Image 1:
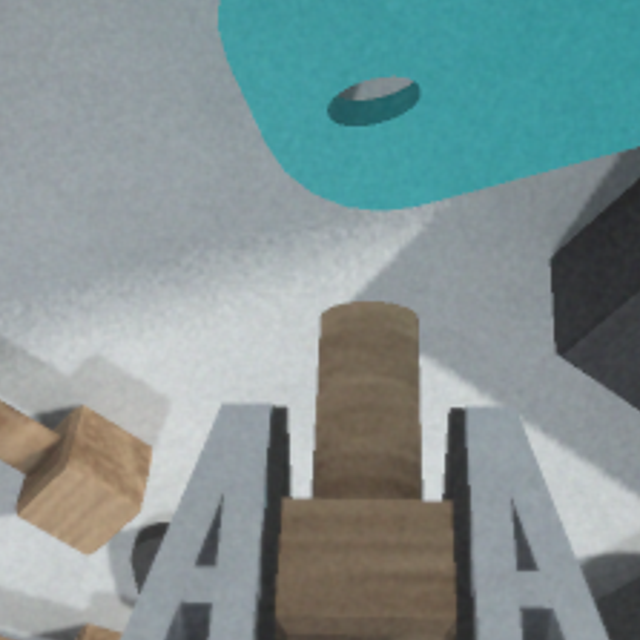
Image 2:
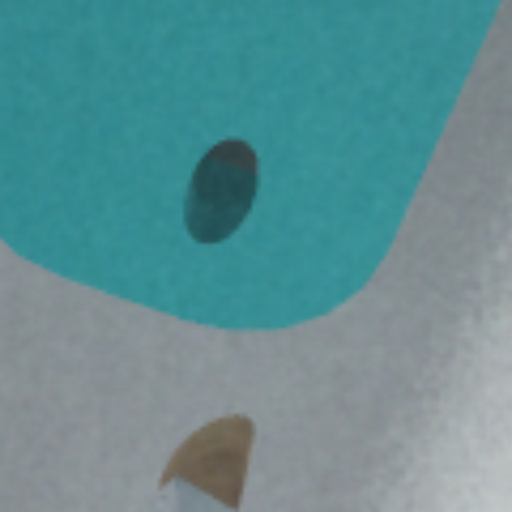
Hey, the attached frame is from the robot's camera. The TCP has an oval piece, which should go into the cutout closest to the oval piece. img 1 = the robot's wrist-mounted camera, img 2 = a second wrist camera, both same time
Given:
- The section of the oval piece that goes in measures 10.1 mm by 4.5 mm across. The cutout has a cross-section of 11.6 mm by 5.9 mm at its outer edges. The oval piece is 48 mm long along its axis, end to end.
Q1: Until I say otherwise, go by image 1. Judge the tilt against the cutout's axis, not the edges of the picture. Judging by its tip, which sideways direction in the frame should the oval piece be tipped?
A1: Right

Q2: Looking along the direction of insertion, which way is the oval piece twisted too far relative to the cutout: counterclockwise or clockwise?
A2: clockwise

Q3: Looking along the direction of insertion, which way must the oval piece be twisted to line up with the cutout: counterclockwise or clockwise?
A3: counterclockwise

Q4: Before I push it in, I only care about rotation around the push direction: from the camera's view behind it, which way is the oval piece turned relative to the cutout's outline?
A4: Clockwise

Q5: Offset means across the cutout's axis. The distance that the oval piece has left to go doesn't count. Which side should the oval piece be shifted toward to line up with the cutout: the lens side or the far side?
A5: the lens side

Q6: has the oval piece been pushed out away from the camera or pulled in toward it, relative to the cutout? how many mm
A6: pushed out away from the camera, 4 mm

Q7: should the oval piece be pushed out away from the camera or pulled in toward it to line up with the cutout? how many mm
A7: pulled in toward the camera, 4 mm

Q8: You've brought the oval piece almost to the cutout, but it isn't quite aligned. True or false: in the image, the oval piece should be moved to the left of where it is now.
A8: True
